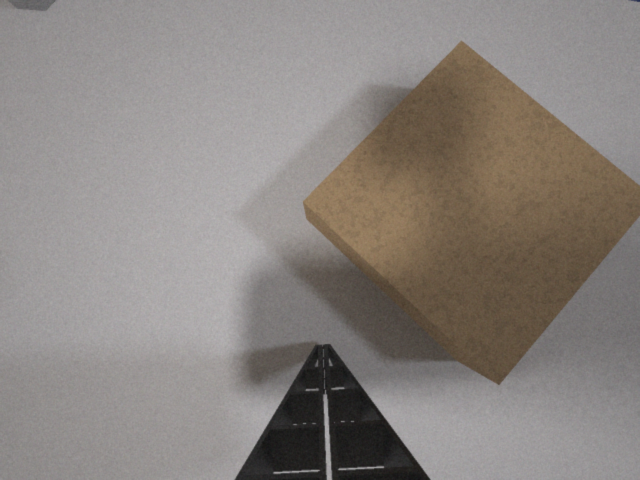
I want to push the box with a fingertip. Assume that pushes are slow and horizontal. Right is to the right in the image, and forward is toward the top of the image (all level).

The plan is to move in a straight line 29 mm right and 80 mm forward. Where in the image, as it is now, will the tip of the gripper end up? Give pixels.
[373, 202]

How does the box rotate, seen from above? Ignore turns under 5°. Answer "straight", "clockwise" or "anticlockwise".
clockwise
